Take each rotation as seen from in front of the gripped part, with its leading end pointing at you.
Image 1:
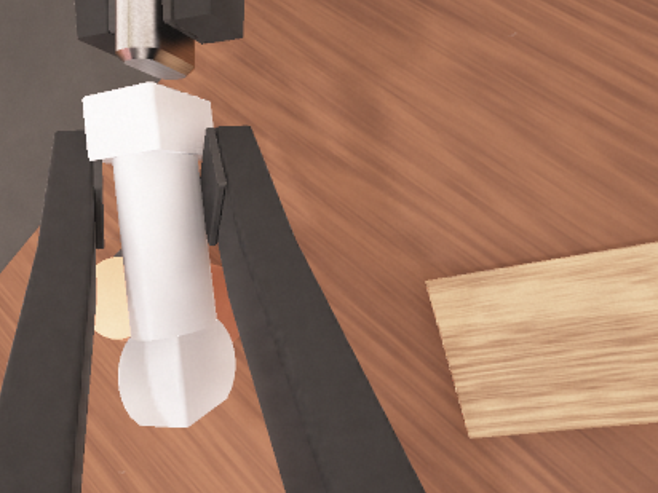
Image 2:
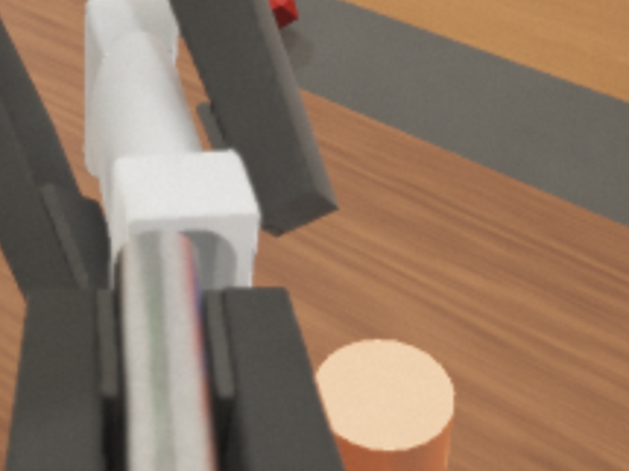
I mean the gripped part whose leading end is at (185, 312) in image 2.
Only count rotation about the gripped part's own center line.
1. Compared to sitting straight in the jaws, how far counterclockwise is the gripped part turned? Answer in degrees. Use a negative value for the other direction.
-31
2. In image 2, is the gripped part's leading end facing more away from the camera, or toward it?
Toward
